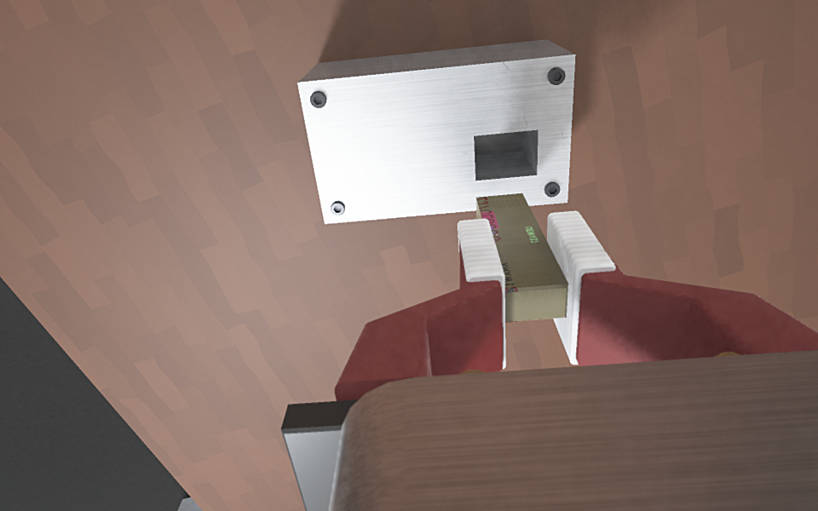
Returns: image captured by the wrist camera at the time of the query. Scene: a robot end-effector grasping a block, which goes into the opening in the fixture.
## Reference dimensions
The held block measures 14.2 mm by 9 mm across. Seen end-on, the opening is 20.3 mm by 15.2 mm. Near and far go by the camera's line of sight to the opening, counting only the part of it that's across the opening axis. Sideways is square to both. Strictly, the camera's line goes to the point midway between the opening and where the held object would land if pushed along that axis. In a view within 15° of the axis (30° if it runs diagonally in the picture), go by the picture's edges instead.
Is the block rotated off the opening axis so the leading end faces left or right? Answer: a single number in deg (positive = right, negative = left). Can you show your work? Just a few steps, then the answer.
Leading end at x=498, y=207
50 mm back along its center line: x=533, y=298
If it were straight, that would be at x=531, y=297
The difference has a component of 1.5 px right
At about 4.54 px/mm, that's 1.5 / 4.54 = 0.3 mm
Its tail end leans asin(0.3 / 50) = 0° that way
Answer: 0
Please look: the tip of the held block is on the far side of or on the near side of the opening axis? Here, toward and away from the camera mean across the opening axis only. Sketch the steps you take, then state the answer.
Leading end at x=498, y=207, opening at x=506, y=156
Gap along the axis ≈ 15.5 mm
Pushed straight in, it lands at x=492, y=189
Its miss has a component of 24.9 px to the far side
Scale that way ≈ 2.83 px/mm
Offset = 24.9 / 2.83 = 8.8 mm
Answer: Far side
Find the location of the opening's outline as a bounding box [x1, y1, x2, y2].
[473, 129, 538, 180]
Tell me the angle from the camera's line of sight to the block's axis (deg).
26°
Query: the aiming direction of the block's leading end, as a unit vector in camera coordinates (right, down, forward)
[0.00, -0.49, 0.87]
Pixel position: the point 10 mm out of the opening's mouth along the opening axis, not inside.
x=511, y=166
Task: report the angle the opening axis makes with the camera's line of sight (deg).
20°
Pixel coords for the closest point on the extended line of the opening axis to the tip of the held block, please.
x=514, y=172
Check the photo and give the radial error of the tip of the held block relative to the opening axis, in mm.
12.1 mm
